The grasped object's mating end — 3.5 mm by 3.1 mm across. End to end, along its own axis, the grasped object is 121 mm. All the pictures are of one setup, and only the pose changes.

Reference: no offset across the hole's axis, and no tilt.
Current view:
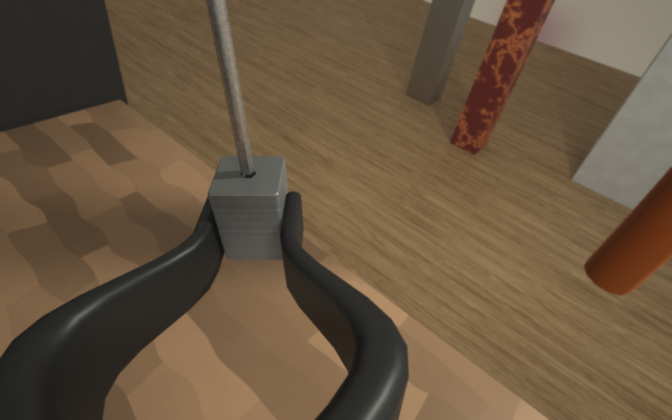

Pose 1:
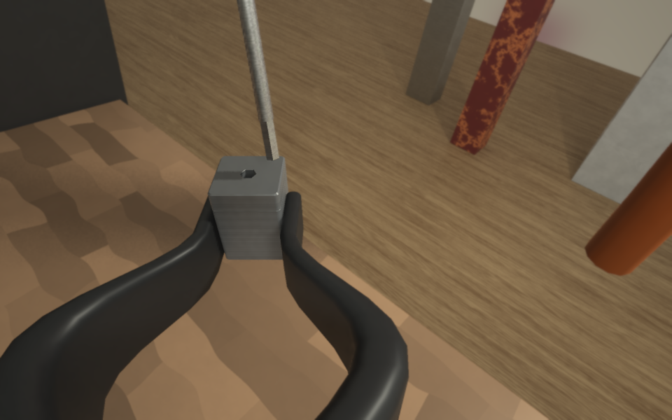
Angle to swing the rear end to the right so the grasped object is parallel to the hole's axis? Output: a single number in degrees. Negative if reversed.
+2

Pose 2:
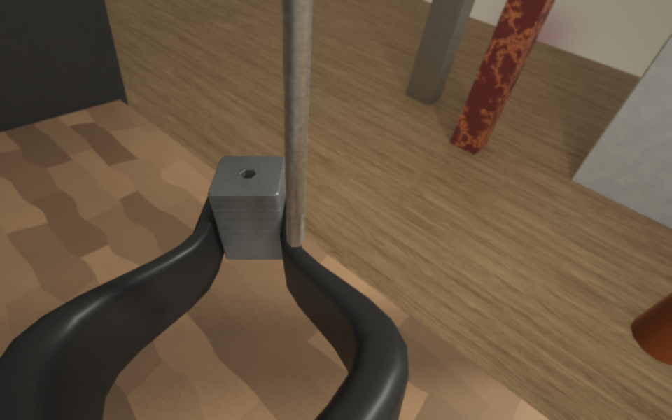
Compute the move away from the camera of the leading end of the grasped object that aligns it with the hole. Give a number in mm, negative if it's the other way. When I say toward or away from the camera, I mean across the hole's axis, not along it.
+28.5
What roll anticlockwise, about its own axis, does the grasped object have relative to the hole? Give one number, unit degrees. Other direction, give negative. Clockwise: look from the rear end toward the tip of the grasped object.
+8
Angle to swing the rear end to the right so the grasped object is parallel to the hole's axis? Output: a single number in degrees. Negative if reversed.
-3

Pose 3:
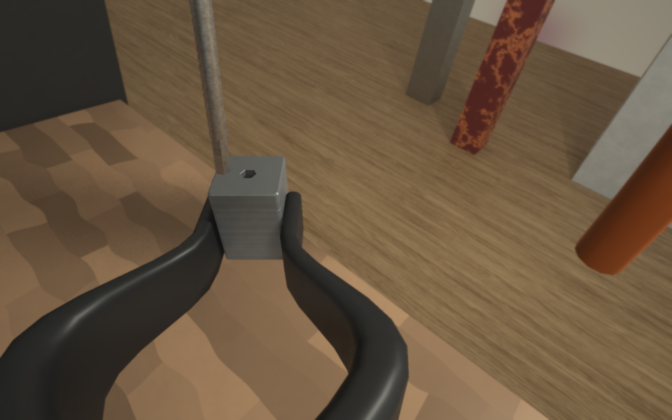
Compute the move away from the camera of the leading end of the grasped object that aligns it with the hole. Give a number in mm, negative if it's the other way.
+6.1
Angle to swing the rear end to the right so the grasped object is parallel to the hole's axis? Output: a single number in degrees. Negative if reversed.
-5

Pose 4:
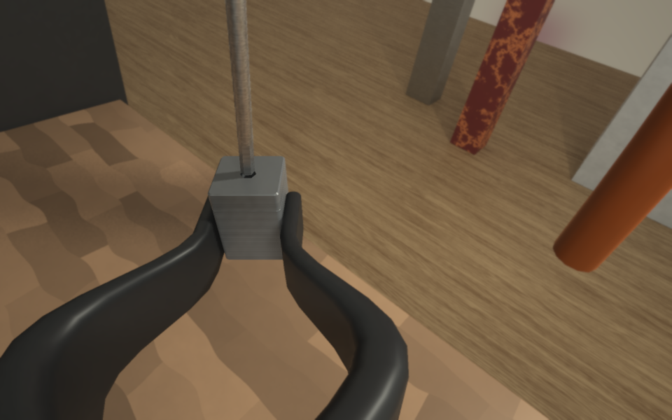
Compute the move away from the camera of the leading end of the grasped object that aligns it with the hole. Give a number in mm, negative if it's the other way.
+0.1
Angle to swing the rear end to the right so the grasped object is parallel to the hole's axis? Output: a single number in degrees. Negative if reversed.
-5

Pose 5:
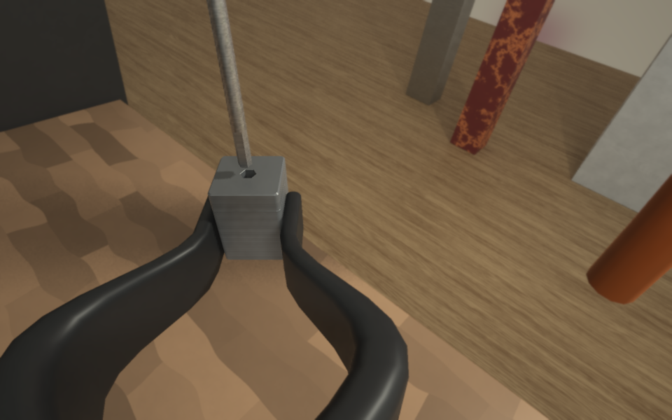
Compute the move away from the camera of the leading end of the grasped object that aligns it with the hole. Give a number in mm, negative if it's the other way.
-0.1
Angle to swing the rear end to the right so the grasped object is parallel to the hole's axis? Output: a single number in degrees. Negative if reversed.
0

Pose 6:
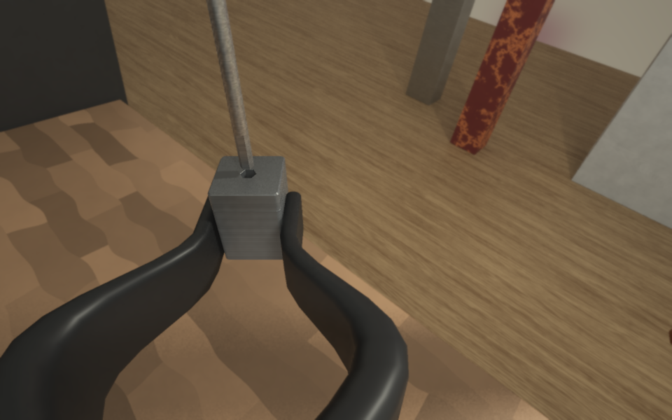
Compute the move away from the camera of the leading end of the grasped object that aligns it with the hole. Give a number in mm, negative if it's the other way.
-0.1
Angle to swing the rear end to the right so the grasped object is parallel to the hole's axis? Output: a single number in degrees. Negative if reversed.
0

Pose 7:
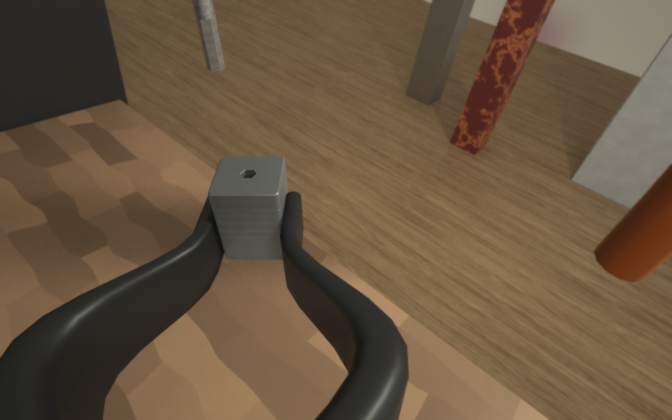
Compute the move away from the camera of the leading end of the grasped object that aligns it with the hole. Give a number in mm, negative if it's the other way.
+2.0
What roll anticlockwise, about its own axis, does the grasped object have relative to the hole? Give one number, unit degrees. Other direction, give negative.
+11
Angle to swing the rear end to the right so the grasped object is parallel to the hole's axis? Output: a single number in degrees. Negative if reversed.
0
